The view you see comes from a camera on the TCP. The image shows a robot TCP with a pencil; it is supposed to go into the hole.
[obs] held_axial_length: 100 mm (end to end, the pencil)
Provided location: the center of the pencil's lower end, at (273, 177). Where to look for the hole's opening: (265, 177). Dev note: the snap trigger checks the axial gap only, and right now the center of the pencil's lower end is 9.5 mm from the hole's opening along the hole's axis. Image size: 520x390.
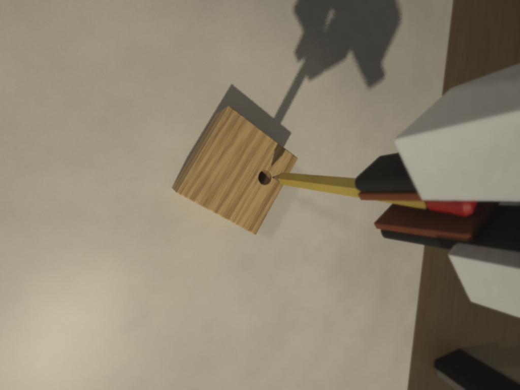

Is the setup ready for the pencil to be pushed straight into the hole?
Yes. It's lined up and straight, so push it straight in.
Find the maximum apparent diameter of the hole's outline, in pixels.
15
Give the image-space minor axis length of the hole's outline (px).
13
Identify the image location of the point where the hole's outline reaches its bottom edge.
(264, 184)
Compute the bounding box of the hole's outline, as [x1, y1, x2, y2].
[258, 169, 271, 184]
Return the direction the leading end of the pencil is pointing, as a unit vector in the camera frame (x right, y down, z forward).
[-0.41, -0.12, 0.90]
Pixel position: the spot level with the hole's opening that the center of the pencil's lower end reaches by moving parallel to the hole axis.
(265, 176)
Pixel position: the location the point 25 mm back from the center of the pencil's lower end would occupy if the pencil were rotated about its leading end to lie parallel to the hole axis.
(296, 180)
